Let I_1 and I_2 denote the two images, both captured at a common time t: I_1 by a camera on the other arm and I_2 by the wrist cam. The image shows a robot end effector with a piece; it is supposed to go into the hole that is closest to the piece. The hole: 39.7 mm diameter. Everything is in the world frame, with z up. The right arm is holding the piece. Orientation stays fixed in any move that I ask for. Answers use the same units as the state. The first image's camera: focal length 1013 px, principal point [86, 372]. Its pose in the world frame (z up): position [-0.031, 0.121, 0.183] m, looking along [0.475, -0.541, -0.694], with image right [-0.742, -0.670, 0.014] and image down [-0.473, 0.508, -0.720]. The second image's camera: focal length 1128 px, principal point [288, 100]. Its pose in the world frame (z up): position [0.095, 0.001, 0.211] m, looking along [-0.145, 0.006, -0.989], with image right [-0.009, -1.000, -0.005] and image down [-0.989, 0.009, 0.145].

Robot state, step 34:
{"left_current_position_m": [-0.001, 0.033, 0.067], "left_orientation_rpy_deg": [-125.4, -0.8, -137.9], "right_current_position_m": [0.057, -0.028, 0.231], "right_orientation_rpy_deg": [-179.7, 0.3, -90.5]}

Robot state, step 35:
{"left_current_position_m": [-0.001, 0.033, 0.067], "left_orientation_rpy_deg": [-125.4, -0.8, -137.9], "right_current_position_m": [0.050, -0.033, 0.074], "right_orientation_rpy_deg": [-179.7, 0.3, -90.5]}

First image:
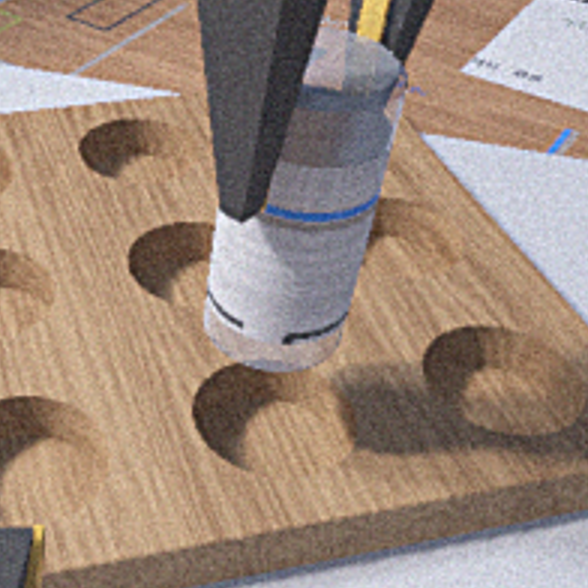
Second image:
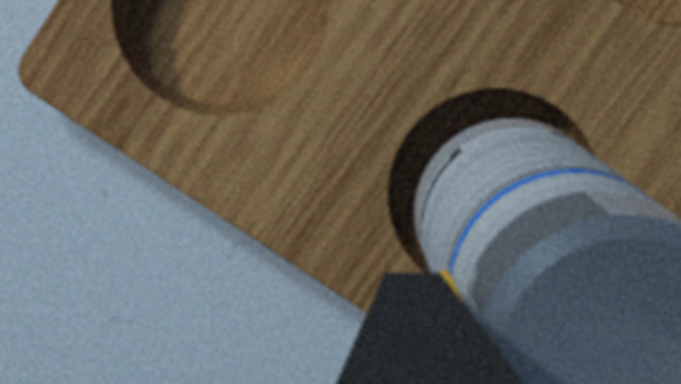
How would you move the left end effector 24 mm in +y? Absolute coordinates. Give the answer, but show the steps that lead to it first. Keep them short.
Now at [-0.001, 0.033, 0.067]
Move by [0.000, 0.024, 0.000]
x: -0.001 + 0.000 = -0.001
y: 0.033 + 0.024 = 0.057
z: 0.067 + 0.000 = 0.067
Answer: [-0.001, 0.057, 0.067]
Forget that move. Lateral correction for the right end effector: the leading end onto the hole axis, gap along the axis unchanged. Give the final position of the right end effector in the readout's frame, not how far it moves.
[0.046, -0.036, 0.074]
